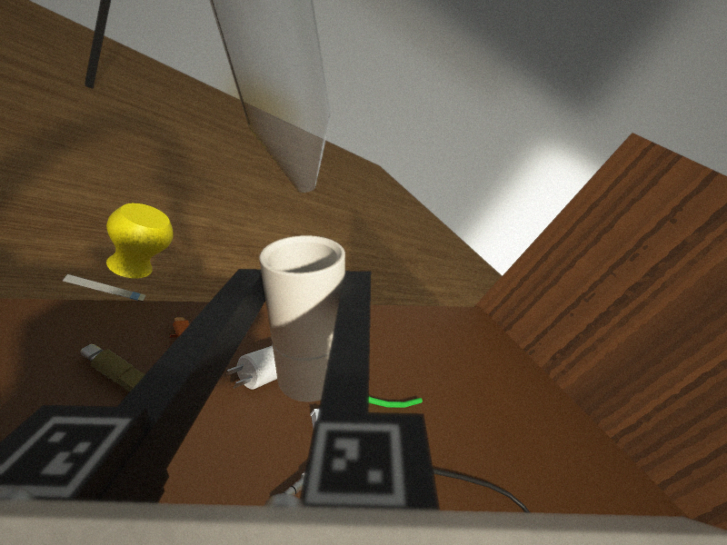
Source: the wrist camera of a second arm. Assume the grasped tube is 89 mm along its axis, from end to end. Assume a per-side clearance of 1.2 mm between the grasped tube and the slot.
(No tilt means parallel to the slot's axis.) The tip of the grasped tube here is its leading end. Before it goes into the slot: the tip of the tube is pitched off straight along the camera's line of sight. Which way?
Away from the lens
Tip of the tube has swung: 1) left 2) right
2
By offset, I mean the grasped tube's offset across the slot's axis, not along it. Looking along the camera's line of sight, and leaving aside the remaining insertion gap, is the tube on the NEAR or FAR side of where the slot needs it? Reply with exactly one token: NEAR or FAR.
NEAR
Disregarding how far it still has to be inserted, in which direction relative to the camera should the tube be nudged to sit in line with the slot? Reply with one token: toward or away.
away
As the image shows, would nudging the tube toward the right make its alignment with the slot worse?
Yes
